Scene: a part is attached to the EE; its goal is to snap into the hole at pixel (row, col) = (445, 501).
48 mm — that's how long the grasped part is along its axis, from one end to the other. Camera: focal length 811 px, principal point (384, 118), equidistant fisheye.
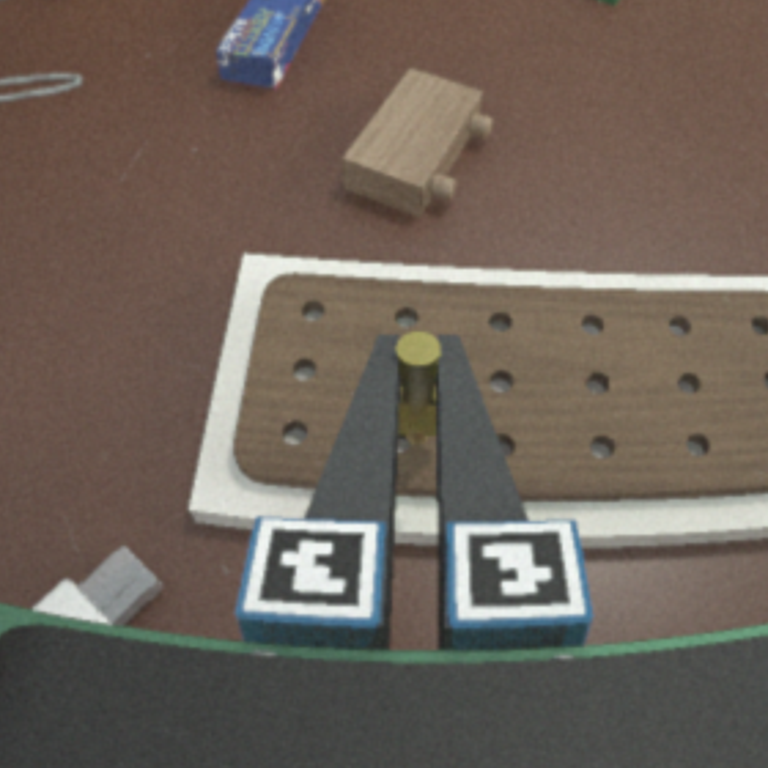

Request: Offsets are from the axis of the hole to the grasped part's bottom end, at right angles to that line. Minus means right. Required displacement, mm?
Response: -19.3 mm
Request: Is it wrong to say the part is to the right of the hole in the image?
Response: Yes
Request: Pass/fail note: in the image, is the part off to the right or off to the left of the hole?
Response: Off to the left
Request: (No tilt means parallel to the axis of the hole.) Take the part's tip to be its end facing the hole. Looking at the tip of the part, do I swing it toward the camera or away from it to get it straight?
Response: Toward
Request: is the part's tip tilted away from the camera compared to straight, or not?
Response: yes
